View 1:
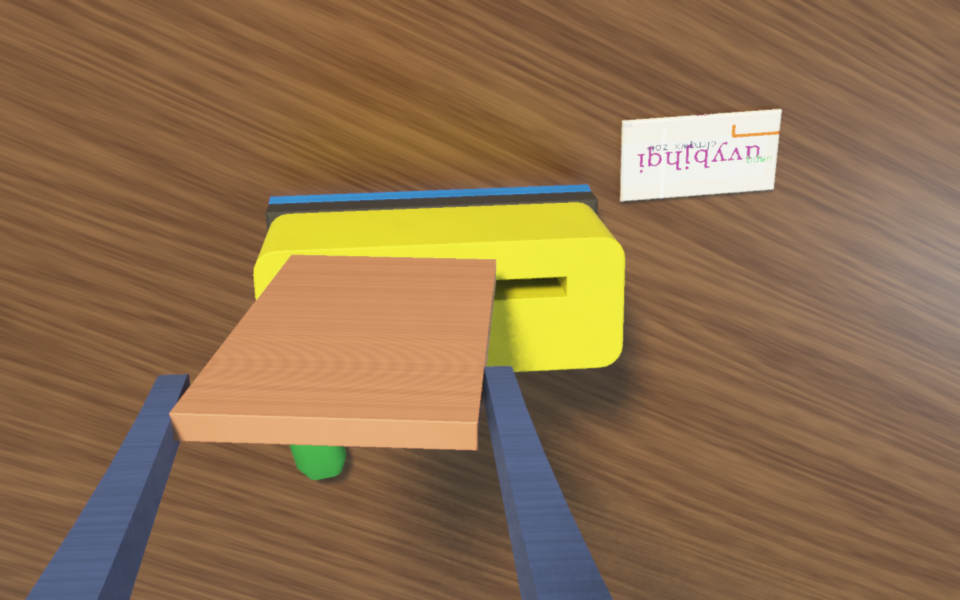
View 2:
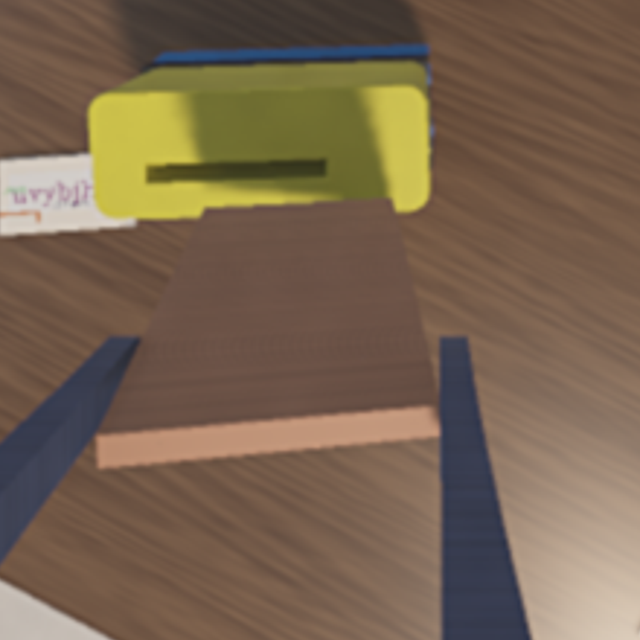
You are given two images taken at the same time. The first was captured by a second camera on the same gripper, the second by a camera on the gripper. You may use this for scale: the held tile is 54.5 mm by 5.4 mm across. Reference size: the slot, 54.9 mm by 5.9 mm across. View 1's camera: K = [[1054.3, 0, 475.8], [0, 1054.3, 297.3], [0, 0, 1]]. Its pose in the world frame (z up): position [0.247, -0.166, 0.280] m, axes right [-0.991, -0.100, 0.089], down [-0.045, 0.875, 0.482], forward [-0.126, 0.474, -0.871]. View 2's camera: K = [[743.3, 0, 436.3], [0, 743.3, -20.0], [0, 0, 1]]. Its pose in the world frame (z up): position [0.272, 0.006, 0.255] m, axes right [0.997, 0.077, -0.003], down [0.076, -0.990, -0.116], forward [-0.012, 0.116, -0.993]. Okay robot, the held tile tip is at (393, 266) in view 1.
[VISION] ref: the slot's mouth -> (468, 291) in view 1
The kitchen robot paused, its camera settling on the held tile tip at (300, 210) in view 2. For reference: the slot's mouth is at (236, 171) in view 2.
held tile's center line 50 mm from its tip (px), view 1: (365, 332)
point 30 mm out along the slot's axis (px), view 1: (478, 329)
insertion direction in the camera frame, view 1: [-0.09, -0.32, 0.94]
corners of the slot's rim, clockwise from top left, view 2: (144, 164), (326, 159), (327, 178), (145, 183)
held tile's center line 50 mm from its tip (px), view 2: (291, 291)
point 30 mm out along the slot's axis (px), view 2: (205, 207)
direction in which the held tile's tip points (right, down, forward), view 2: [-0.14, -0.06, 0.99]
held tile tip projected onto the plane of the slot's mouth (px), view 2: (304, 202)
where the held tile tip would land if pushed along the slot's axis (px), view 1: (393, 259)
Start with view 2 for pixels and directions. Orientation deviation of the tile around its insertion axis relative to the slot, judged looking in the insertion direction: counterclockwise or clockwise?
clockwise
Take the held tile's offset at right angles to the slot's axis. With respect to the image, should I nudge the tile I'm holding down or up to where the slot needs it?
up
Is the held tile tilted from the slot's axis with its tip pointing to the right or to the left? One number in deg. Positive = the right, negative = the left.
-8
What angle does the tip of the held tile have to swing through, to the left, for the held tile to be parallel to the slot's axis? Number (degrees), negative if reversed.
-8
